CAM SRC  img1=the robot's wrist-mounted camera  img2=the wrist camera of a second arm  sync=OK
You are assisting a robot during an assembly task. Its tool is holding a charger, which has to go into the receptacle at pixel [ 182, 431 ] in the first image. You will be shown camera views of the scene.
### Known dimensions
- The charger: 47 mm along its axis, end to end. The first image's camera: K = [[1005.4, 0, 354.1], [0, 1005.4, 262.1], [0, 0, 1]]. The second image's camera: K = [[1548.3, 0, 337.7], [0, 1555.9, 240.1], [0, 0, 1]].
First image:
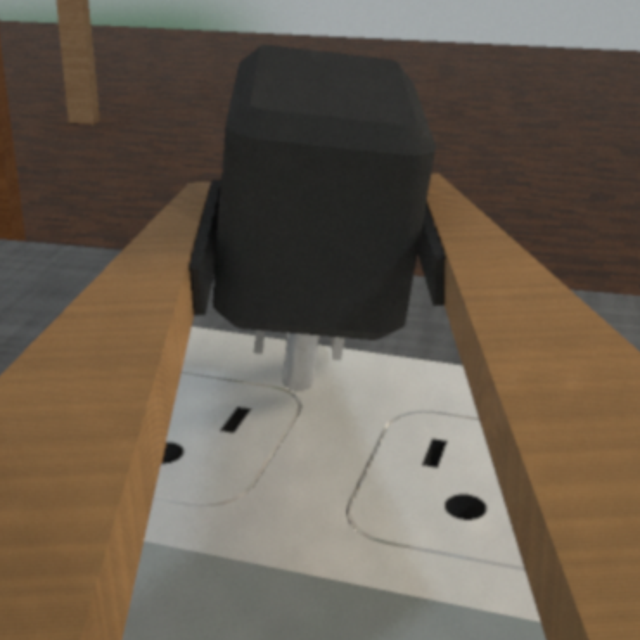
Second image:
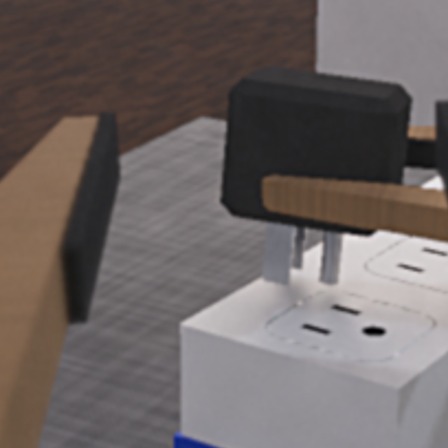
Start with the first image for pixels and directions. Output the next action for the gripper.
Tilt the charger's back end 6° to the left and 3° further from the camera, pivoting on its tip. Turn it 19° clockwise, as seen from its back end. Move the charger 17.8 mm to the left and 13.7 mm nearer to the camera. Then guide it straight in.
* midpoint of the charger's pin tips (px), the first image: (297, 364)
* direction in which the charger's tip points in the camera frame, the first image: [-0.13, 0.89, 0.43]
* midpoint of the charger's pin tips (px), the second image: (304, 279)
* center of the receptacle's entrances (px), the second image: (351, 324)
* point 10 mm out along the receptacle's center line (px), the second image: (352, 283)
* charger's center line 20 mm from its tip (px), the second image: (312, 195)
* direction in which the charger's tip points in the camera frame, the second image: [-0.10, 0.96, 0.27]
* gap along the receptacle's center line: 2.4 mm
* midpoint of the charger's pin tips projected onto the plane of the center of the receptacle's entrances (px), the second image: (303, 288)
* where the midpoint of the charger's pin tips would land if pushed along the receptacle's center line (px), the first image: (297, 378)
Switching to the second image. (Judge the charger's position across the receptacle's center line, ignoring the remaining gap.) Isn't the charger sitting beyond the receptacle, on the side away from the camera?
Yes
